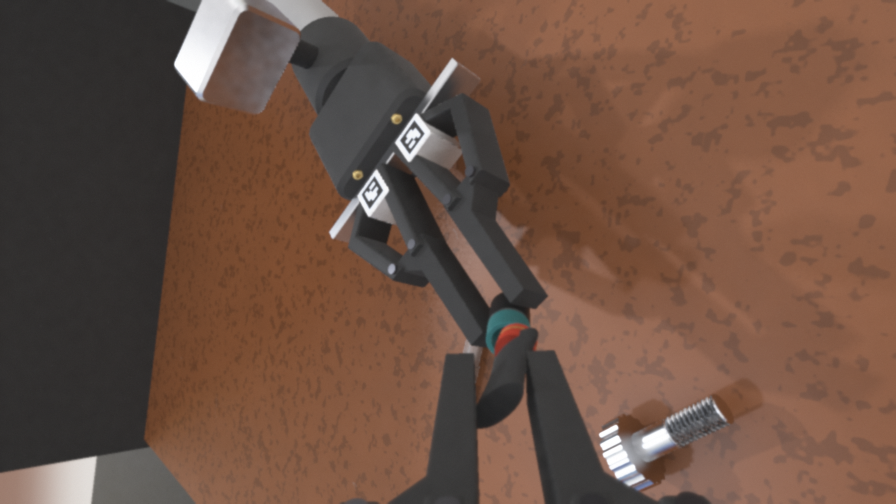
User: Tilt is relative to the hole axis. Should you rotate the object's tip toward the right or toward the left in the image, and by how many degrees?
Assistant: Toward the left, 7.8°
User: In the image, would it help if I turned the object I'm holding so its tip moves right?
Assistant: No
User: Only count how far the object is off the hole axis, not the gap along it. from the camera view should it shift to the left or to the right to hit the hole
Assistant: to the left
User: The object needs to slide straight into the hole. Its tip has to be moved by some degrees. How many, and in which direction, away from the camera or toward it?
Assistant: 5.9 degrees, toward the camera.
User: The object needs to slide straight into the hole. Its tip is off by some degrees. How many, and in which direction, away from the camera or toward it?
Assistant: 5.9 degrees, away from the camera.
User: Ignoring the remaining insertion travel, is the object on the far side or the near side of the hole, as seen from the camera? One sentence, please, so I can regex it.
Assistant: It is on the near side.
